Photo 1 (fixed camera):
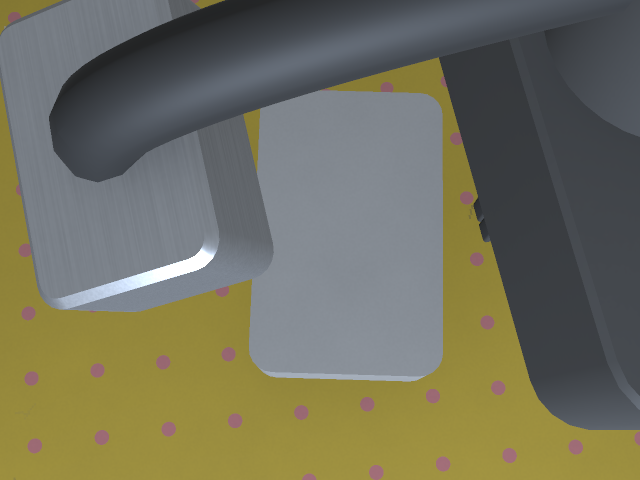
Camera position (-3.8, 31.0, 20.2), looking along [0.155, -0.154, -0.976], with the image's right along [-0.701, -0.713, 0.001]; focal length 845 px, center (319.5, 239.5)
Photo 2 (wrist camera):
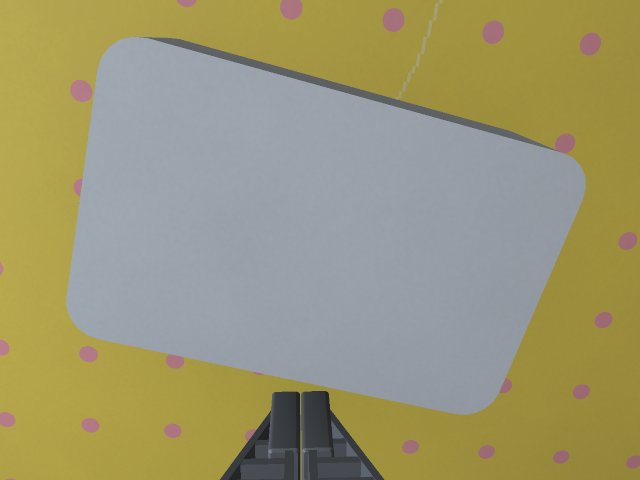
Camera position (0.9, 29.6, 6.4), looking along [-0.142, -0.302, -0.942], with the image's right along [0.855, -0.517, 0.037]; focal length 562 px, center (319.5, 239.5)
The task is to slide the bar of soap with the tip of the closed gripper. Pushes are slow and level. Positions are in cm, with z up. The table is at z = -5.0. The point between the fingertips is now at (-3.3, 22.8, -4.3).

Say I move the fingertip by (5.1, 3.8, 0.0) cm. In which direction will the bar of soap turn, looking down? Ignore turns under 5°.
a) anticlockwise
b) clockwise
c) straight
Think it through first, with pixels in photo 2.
The push goes from (300, 419) to (421, 161).
In photo 2, it goes mostly up.
The center of mass is at (318, 228). Projected to the push's height, it's at (317, 220).
The push's line passes right of the center of mass.
Pushing up, right of the center of mass, turns it counterclockwise.
Answer: a
